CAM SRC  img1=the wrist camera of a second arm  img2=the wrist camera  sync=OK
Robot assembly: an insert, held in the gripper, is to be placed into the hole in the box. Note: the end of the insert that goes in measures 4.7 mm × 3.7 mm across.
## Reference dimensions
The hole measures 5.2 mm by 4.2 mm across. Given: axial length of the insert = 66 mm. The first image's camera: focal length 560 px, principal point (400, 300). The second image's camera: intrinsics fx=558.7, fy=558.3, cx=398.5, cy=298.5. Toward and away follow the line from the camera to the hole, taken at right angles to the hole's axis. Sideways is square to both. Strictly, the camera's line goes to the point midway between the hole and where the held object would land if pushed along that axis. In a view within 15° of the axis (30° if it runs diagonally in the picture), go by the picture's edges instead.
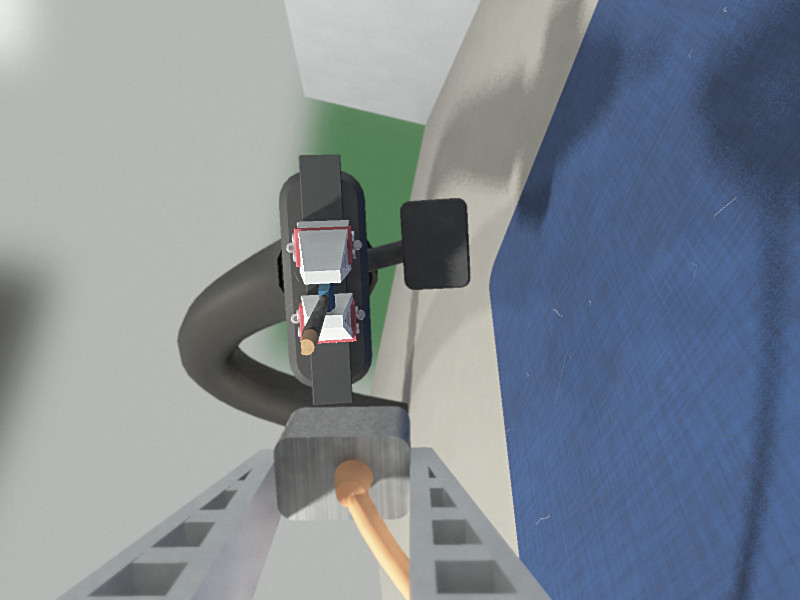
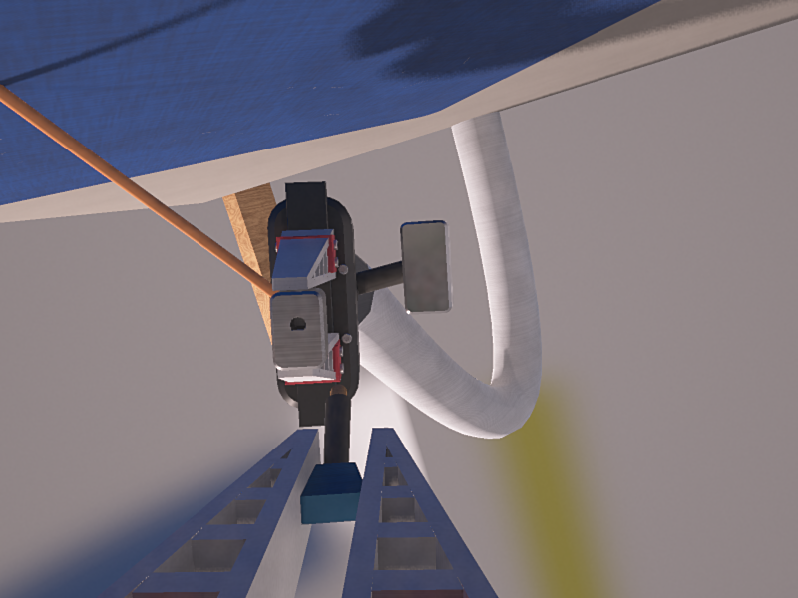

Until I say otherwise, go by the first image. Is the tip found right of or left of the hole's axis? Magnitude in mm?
Left, 20.8 mm
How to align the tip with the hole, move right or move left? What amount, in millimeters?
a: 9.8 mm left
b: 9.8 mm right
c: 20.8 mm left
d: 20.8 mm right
d
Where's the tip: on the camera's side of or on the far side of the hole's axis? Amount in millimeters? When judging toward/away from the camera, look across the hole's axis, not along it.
Camera's side, 6.5 mm
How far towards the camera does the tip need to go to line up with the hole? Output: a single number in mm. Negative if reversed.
-6.5
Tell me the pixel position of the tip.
(306, 347)
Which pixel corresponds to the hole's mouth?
(360, 441)
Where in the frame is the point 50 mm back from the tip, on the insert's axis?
(323, 303)
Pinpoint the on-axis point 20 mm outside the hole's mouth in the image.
(367, 406)
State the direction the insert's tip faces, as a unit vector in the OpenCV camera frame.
[0.04, 0.23, -0.97]
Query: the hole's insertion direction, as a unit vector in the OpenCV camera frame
[-0.02, 0.20, -0.98]
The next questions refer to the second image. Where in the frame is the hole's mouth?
(297, 324)
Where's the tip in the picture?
(338, 391)
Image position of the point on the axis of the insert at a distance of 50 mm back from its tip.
(336, 467)
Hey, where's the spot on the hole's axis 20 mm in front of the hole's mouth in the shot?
(289, 333)
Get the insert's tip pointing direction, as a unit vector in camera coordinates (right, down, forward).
[-0.10, -0.15, 0.98]
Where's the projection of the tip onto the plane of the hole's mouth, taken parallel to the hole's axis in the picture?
(342, 371)
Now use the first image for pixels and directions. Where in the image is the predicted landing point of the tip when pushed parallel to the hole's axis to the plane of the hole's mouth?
(283, 382)
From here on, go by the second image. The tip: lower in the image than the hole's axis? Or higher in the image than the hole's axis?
Lower
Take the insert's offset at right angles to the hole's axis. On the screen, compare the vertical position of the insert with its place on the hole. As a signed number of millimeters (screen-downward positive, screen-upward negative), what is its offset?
+16.0 mm
